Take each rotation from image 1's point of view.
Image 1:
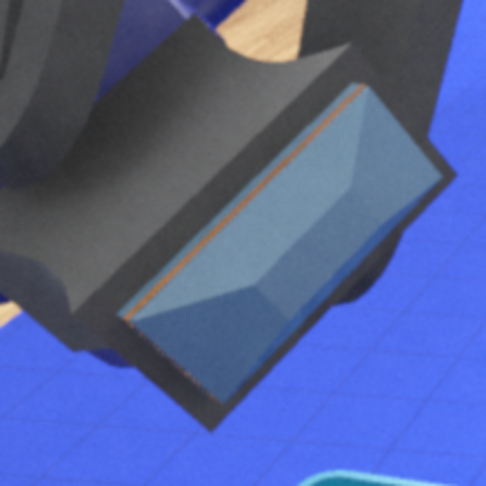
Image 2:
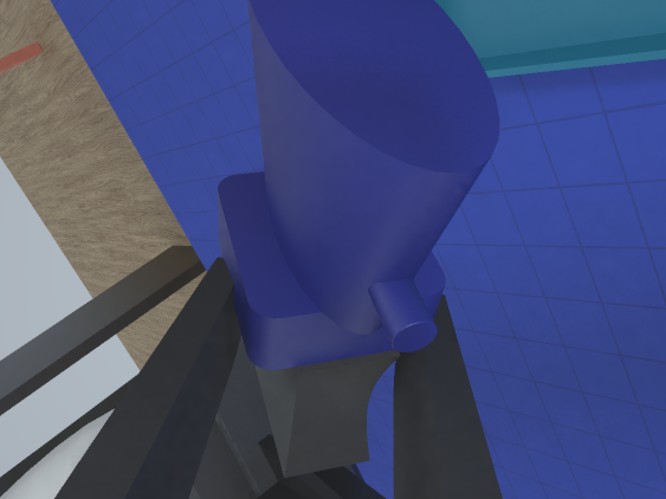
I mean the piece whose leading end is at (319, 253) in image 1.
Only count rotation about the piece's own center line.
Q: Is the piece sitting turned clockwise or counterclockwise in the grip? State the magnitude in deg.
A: 23.2 degrees clockwise
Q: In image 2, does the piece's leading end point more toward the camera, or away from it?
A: away
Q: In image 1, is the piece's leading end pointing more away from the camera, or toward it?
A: toward
